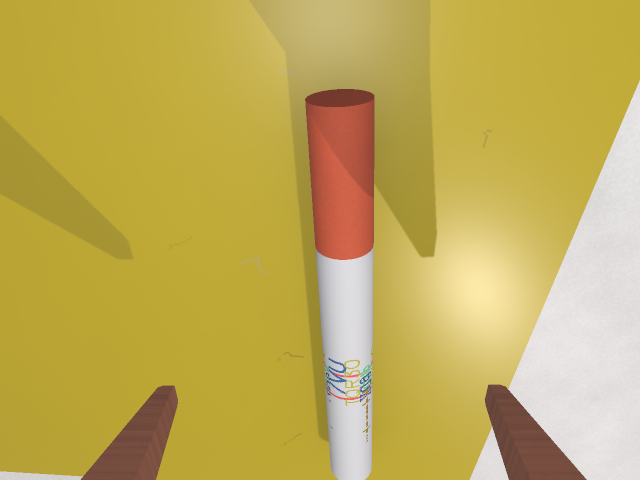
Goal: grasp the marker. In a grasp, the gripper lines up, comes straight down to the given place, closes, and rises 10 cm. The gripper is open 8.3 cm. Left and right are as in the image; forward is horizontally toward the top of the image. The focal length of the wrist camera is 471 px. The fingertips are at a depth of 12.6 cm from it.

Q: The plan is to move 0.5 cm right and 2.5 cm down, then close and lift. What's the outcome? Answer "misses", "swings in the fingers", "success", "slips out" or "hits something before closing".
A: success

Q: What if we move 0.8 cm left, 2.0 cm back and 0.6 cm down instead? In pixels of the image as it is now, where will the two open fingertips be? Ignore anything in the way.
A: (164, 422) and (439, 421)
